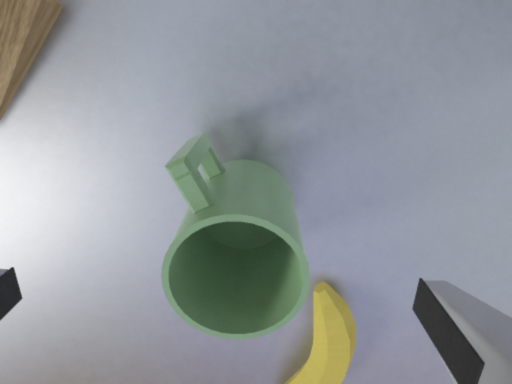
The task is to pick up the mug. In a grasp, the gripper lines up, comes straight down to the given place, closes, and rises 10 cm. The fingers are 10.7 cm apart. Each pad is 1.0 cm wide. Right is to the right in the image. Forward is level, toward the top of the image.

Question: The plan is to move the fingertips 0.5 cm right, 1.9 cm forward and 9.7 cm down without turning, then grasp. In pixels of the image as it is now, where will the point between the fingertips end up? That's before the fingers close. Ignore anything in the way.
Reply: (246, 138)

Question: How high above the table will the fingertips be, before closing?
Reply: 5.7 cm

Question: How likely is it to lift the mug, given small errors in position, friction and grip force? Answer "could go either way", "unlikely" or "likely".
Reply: unlikely

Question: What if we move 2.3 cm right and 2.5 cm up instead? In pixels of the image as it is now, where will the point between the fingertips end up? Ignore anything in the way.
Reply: (317, 366)

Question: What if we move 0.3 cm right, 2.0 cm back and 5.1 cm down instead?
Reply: (240, 251)

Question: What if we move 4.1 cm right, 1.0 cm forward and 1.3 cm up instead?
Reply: (392, 288)

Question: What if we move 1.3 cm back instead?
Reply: (218, 325)

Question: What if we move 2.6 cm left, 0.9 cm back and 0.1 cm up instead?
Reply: (124, 317)

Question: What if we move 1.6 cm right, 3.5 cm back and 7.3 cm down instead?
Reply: (269, 255)

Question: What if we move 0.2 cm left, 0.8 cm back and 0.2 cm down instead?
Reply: (211, 306)

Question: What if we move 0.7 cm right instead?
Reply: (243, 288)
